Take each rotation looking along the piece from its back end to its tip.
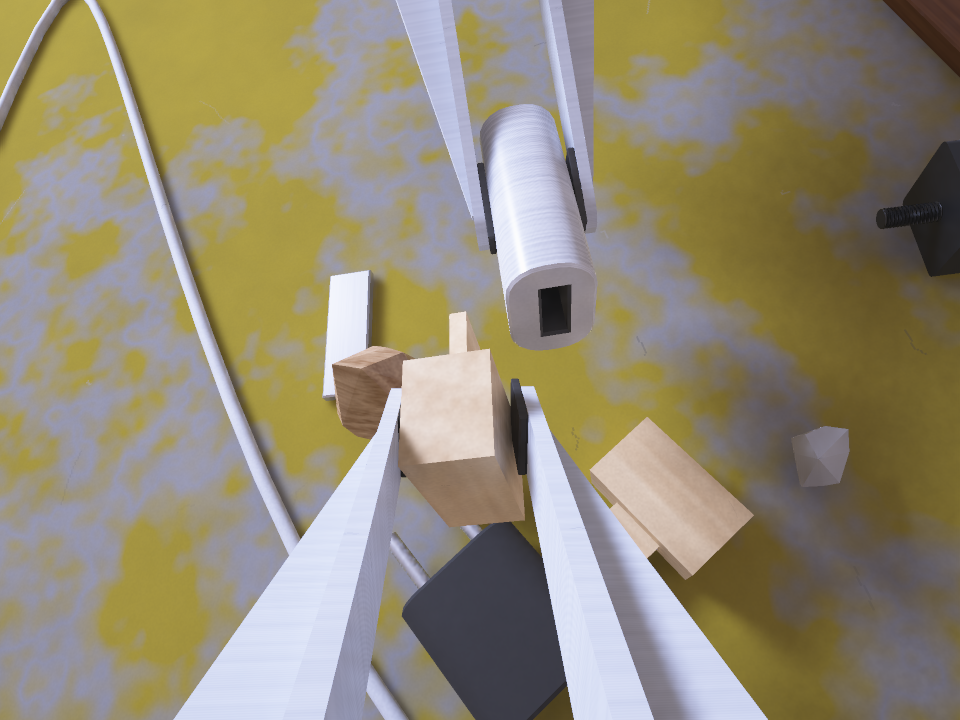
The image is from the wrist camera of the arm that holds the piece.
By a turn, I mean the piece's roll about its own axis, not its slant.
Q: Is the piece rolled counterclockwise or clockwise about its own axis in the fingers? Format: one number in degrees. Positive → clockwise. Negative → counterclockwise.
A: -13
